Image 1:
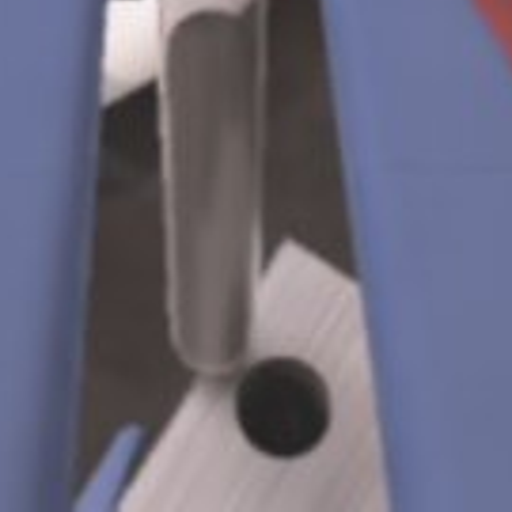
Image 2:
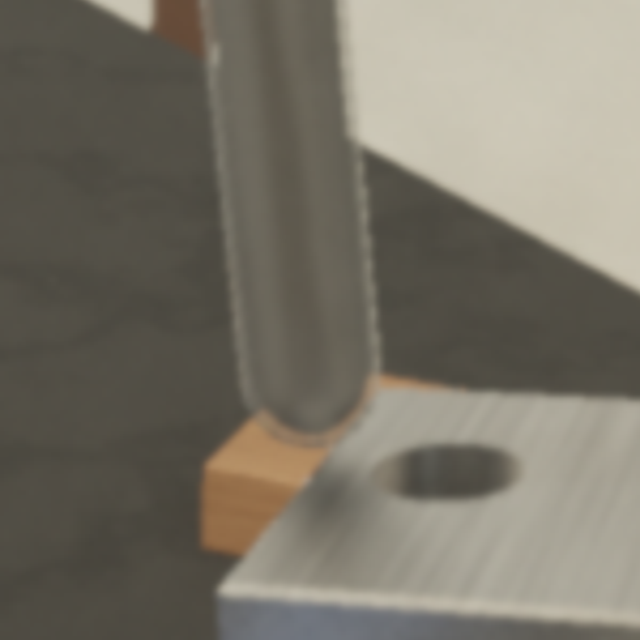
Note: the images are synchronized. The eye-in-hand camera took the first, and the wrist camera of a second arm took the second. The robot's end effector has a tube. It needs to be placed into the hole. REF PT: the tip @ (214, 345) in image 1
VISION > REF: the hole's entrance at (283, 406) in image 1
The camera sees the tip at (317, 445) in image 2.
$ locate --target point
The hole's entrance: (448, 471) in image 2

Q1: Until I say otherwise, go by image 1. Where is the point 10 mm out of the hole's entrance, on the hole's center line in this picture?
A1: (285, 376)

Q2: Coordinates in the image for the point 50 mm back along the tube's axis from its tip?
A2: (211, 60)

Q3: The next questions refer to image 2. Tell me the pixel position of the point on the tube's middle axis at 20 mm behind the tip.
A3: (285, 112)

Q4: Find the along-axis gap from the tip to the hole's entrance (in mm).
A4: 0.9 mm

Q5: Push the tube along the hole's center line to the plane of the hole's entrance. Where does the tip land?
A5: (318, 458)

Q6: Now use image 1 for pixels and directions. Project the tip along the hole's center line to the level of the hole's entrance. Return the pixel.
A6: (214, 348)

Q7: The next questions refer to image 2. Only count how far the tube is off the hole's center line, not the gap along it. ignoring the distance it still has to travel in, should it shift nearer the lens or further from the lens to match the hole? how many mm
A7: nearer the lens, 3.2 mm

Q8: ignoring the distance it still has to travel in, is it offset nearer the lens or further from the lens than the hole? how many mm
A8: further from the lens, 3.2 mm

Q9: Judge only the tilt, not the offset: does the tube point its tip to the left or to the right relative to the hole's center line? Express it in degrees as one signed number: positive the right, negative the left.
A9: +1.8

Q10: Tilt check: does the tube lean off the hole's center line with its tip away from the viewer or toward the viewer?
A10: toward

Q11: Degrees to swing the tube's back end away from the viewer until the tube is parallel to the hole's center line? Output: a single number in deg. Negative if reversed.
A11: -8.2

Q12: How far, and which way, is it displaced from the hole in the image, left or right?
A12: 7.8 mm left

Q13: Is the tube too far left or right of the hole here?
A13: left
